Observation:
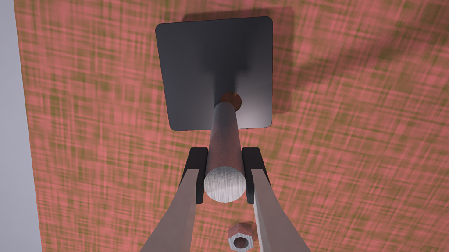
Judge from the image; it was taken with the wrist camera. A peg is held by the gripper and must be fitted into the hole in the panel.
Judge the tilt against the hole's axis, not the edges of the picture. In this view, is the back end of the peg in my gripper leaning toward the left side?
No
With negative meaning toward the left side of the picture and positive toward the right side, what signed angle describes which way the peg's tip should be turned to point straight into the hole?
+3°
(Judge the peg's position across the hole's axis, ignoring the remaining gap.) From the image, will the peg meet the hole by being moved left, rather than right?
No
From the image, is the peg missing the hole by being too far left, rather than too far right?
Yes
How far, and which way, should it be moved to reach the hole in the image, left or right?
3.7 mm right
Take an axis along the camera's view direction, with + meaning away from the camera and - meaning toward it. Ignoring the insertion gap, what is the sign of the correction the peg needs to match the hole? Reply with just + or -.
-
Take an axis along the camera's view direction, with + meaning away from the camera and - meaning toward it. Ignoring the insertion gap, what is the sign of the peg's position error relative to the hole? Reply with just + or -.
+
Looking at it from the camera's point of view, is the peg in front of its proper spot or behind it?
behind
